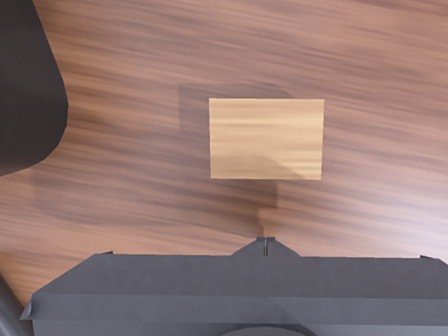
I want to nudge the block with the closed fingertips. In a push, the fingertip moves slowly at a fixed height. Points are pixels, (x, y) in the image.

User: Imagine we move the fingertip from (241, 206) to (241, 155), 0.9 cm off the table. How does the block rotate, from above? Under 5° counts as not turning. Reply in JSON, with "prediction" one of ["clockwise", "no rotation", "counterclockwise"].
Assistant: {"prediction": "clockwise"}
